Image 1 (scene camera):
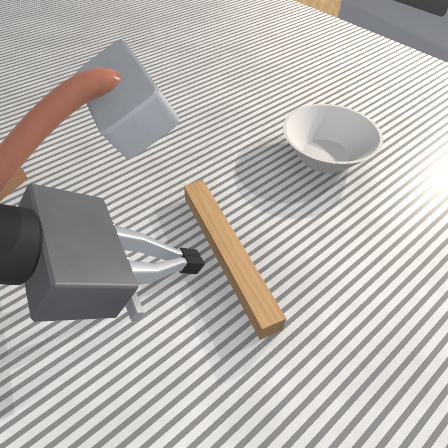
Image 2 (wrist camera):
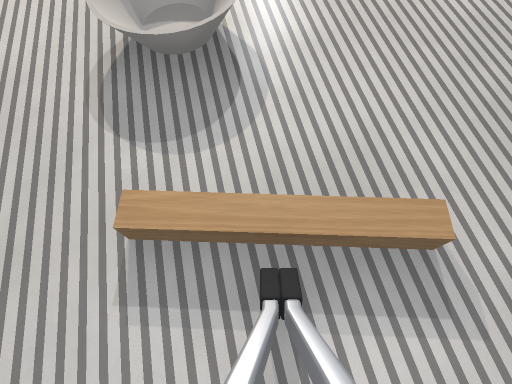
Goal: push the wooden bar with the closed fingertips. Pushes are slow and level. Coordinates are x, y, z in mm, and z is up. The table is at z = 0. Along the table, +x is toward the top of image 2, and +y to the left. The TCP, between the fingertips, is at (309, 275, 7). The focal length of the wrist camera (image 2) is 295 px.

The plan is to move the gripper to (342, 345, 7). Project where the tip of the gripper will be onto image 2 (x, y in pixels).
(151, 219)

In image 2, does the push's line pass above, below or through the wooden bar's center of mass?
Below it

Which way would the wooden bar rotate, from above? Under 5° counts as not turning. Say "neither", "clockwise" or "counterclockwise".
clockwise
